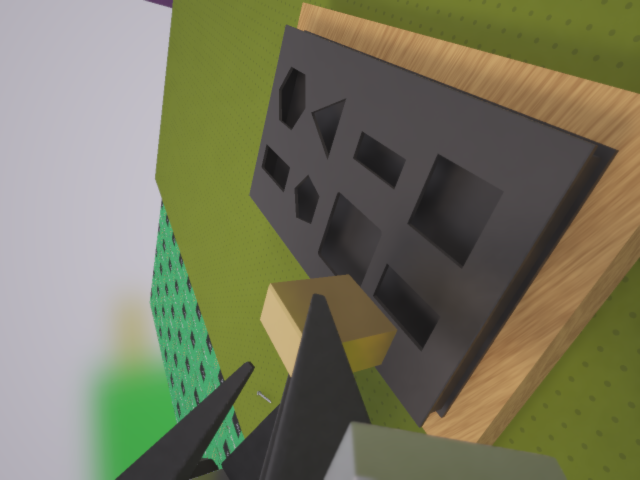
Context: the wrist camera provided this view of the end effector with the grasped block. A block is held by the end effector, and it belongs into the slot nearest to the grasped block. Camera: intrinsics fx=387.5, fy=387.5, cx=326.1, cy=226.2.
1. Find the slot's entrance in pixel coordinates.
(403,305)

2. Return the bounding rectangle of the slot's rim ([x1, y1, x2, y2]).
[372, 263, 440, 351]

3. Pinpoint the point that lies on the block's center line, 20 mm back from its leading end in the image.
(325,324)

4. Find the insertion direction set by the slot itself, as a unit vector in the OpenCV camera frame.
[0.83, -0.02, 0.56]

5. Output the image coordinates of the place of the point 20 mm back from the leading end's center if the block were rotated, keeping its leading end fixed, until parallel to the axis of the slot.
(325,324)

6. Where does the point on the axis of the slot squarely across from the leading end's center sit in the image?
(371,311)

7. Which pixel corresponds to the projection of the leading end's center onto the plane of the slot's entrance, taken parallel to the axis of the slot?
(397,310)

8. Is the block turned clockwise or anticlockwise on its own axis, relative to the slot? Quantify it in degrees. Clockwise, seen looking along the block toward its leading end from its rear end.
0.8° anticlockwise

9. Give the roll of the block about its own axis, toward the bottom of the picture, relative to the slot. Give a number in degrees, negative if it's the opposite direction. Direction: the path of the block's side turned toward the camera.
-0.8

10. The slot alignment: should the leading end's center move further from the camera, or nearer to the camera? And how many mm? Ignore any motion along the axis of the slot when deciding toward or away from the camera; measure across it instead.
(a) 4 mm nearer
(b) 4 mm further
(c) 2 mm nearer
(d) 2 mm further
a
